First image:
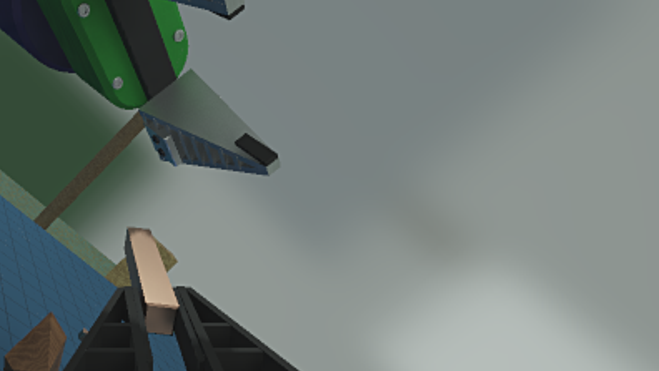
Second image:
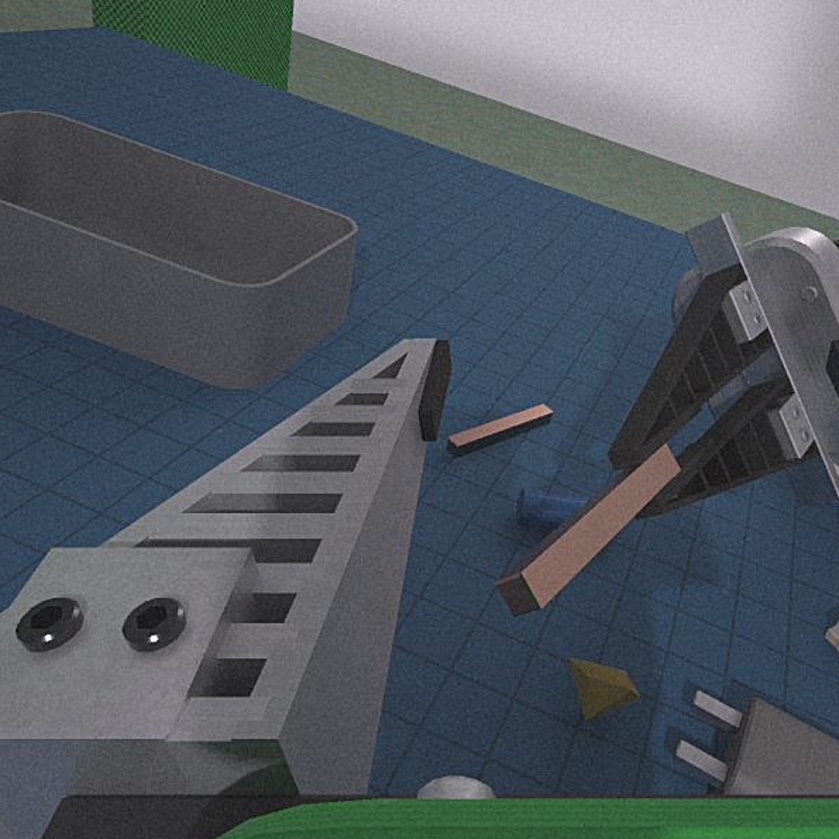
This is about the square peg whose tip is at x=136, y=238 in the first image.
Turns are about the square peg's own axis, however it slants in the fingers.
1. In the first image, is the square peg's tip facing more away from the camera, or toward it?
away
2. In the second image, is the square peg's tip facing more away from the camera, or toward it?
toward
